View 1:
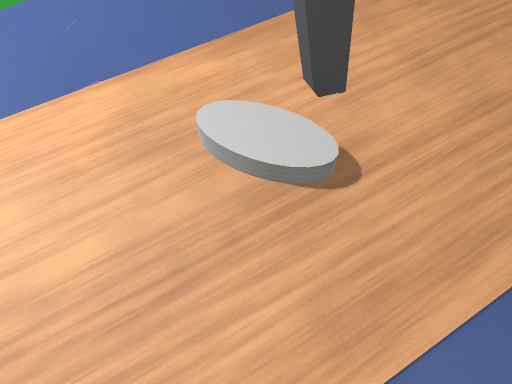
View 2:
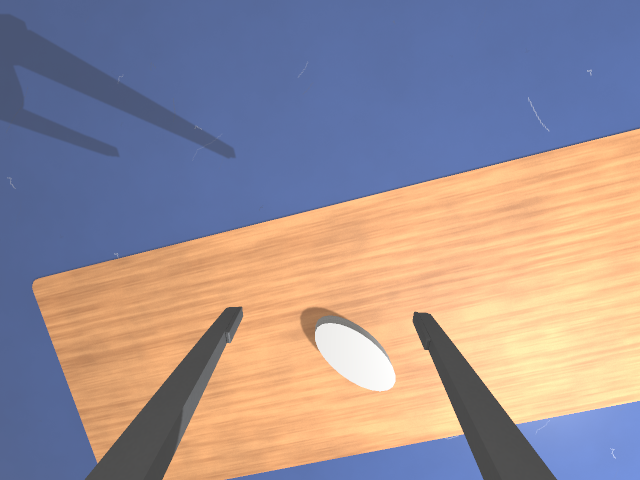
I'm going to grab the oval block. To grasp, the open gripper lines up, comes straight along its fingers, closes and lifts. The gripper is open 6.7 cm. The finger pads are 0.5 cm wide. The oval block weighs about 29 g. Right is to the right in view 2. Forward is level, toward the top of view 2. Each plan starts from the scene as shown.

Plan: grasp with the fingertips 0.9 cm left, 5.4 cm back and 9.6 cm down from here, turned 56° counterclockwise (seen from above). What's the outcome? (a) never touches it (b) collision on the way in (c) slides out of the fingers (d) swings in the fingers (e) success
a

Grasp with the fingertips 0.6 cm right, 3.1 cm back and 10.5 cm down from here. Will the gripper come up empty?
Yes.

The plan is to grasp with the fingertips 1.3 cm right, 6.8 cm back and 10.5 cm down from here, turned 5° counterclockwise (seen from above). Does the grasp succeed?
Yes

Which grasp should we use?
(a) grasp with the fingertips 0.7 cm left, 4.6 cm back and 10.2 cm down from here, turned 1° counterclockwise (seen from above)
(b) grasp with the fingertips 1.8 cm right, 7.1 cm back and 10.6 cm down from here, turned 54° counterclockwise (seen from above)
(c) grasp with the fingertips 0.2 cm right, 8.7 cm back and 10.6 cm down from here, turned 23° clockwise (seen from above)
(b)

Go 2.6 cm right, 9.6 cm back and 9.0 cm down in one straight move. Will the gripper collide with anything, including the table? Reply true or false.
false

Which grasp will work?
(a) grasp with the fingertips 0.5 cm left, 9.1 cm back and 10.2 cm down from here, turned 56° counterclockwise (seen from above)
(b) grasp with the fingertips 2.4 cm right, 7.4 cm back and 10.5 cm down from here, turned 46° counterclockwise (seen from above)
(b)
